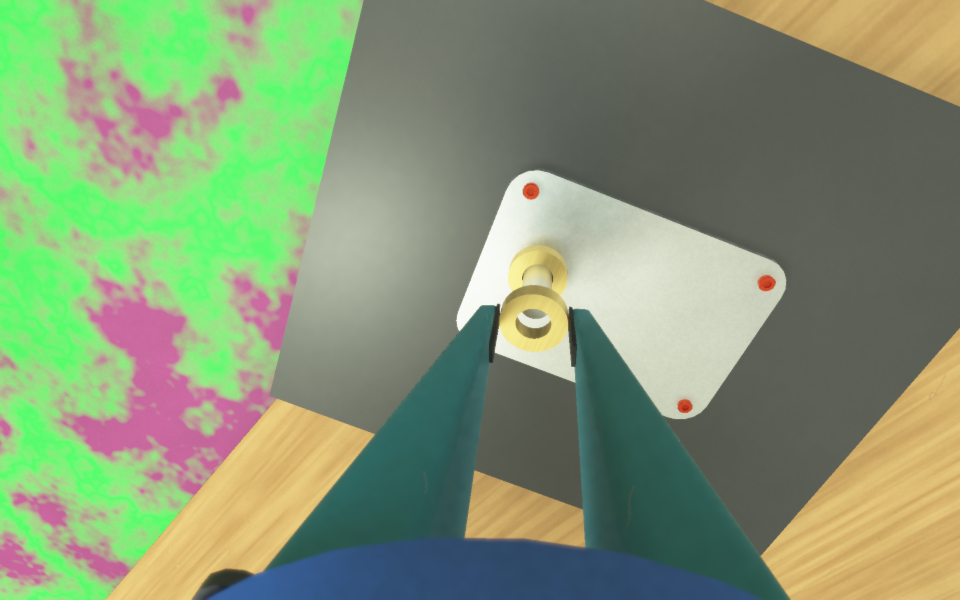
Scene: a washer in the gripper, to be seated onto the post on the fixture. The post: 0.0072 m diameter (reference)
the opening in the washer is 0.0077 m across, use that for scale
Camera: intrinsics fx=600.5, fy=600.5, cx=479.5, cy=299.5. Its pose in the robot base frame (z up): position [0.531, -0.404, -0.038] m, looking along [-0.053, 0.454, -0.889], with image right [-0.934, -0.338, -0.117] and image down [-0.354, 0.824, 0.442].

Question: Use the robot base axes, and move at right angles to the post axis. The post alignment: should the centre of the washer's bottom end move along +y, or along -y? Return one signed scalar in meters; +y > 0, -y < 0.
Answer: 0.000

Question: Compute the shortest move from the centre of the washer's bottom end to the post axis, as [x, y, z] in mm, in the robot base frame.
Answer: [-0.1, 0.1, 0.0]

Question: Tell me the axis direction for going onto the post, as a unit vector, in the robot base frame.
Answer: [0.00, 0.00, -1.00]

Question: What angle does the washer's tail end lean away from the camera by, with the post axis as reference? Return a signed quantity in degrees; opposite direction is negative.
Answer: 5

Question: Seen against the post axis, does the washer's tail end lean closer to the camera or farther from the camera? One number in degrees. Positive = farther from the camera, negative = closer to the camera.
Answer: 5

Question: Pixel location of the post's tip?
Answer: [535, 306]

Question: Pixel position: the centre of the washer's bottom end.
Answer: [534, 313]

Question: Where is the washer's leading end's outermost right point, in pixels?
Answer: [568, 316]

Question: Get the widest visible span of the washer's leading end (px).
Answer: 67 px

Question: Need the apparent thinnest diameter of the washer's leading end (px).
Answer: 56 px

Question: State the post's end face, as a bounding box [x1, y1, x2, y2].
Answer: [523, 296, 547, 317]

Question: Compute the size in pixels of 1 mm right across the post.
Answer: 4.5

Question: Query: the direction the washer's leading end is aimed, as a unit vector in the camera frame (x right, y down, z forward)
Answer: [0.14, -0.52, 0.85]

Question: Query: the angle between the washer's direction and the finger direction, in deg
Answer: 10°

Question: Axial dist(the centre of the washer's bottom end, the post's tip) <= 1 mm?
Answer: no

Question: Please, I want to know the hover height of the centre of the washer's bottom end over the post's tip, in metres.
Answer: 0.003 m

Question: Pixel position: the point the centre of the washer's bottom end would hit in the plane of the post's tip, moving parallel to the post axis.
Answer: [535, 306]

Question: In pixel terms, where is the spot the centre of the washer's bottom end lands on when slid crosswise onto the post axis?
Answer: [534, 314]
